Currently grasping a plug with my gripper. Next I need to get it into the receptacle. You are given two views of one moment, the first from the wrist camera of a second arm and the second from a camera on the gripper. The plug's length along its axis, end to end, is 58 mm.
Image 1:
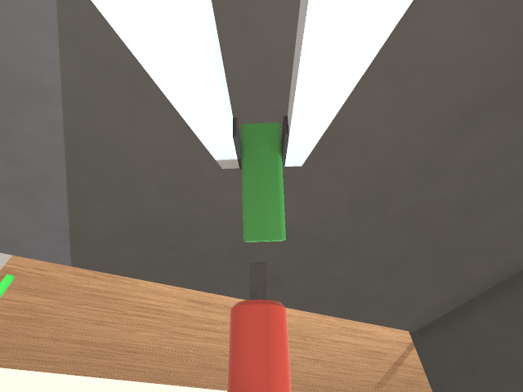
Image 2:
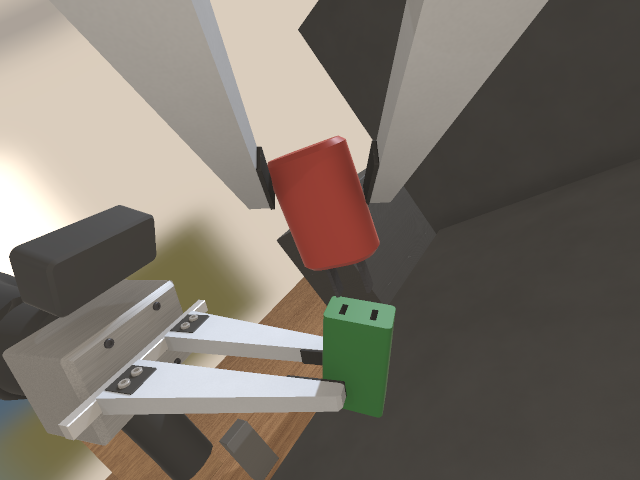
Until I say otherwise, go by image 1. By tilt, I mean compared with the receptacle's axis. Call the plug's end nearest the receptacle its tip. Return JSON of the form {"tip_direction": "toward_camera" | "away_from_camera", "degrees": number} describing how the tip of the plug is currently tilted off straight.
{"tip_direction": "away_from_camera", "degrees": 21}
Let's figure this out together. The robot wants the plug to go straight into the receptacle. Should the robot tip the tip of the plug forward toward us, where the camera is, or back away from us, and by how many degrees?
Forward toward us, 21 degrees.
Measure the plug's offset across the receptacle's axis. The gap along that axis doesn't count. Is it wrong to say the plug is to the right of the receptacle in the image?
Yes
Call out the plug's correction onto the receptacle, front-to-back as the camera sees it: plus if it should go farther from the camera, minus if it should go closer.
+2 mm
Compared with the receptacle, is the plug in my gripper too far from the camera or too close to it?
It's too close to the camera.
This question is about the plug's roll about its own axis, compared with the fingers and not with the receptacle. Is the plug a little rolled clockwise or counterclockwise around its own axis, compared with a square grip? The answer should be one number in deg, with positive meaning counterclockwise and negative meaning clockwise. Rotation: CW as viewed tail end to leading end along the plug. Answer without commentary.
-20
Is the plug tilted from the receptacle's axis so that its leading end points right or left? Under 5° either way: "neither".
neither
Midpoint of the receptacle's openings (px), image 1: (262, 241)
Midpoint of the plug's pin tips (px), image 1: (257, 267)
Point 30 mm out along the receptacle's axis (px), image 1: (265, 315)
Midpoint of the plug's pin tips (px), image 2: (355, 291)
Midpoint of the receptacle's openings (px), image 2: (358, 312)
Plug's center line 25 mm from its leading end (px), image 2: (334, 234)
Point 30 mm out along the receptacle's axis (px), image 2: (363, 245)
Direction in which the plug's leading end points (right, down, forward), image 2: [0.34, 0.89, 0.29]
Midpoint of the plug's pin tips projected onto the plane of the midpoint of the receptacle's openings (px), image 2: (353, 314)
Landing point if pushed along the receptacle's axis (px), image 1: (257, 241)
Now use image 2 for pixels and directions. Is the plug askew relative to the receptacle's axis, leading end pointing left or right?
Right
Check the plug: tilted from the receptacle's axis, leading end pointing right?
Yes
